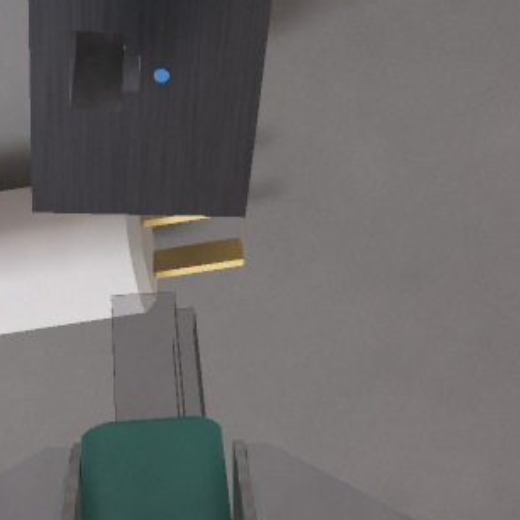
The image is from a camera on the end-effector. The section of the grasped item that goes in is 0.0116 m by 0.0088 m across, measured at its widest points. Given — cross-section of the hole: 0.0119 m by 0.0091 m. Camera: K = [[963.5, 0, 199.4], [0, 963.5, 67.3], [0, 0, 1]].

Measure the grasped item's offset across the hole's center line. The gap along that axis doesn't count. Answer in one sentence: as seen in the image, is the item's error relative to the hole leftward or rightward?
Its error is rightward.
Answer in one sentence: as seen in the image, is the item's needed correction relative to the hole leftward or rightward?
Its needed correction is leftward.
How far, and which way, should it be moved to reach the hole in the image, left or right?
6.4 mm left
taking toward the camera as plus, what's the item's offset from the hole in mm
-12.0 mm
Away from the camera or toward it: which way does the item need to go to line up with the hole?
toward
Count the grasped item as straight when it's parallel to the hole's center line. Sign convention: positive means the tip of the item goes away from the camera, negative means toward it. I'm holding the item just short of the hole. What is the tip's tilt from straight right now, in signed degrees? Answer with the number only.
-13
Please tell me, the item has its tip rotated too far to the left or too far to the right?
Too far to the left.
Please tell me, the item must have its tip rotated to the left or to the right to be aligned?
To the right.
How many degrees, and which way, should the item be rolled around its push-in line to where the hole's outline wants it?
3° clockwise.
